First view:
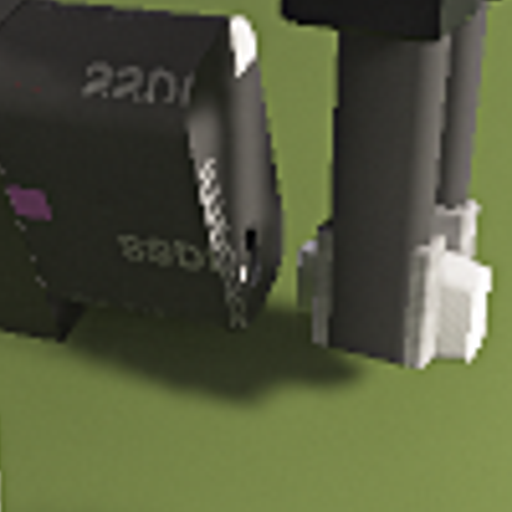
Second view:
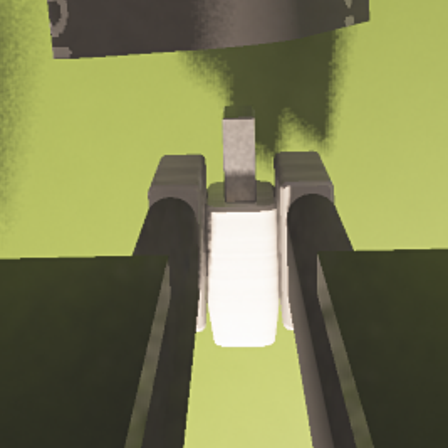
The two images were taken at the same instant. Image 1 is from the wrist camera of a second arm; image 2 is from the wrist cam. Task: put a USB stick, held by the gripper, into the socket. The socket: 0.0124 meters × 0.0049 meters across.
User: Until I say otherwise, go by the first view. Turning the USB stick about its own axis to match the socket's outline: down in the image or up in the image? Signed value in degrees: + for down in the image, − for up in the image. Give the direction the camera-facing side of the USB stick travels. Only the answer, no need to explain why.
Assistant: 18

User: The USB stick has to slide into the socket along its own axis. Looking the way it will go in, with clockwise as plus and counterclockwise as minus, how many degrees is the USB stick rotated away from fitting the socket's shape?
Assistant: +18°
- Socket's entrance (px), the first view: (252, 255)

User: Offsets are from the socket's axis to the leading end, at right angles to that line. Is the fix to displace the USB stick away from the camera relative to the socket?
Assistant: Yes

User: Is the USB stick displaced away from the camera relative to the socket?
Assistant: No
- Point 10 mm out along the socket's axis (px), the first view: (304, 263)

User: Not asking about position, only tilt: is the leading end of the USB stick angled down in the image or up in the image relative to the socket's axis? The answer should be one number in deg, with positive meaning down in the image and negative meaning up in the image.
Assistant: -3
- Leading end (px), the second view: (238, 111)
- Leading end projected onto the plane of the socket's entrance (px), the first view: (243, 265)
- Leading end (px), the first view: (301, 275)
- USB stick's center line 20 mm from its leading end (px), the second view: (242, 246)
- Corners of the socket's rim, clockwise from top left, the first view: (252, 220), (262, 272), (252, 289), (242, 238)
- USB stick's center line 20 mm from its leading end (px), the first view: (409, 299)
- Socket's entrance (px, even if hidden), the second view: (260, 30)

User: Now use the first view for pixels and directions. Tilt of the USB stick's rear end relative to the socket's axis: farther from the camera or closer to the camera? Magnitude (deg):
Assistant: 2° closer

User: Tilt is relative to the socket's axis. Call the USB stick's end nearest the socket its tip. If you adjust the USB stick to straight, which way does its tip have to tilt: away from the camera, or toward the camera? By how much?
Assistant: Toward the camera, 2 degrees
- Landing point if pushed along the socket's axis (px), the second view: (231, 33)

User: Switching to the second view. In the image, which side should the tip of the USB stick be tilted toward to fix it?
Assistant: Left

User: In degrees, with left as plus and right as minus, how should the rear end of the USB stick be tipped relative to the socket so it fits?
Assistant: -3°
